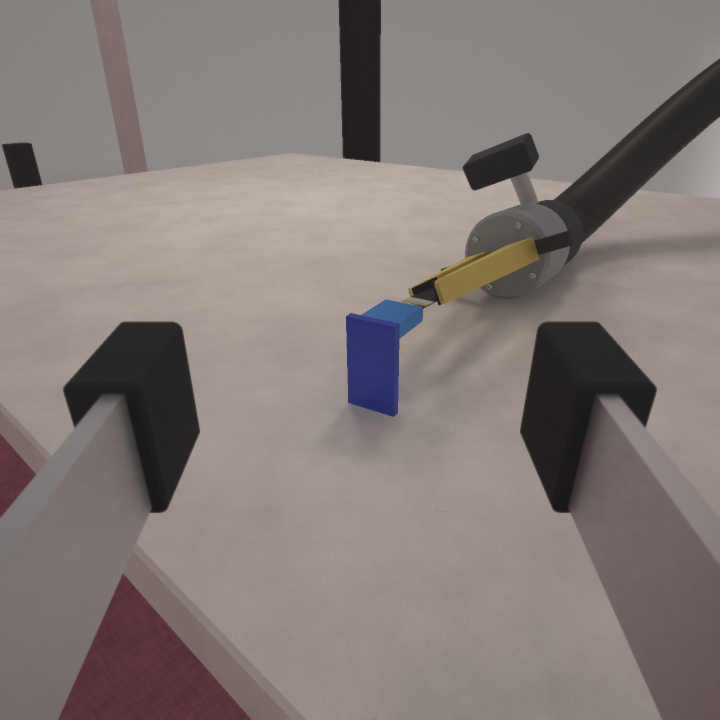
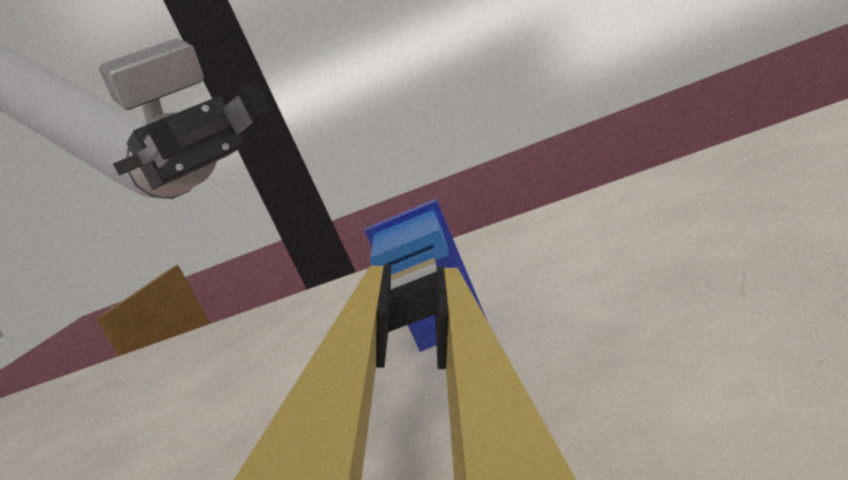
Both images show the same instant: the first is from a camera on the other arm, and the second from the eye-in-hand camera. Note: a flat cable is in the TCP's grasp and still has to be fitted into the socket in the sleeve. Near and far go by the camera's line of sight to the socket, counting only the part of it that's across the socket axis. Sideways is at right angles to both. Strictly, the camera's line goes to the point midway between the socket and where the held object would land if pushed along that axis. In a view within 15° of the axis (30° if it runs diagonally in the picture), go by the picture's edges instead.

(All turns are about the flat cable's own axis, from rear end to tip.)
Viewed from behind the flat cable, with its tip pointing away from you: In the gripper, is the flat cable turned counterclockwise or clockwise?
Counterclockwise
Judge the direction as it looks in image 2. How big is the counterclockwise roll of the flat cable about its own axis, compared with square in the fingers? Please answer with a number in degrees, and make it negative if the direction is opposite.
24
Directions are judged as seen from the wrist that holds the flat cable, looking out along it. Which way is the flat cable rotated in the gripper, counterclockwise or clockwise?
Counterclockwise
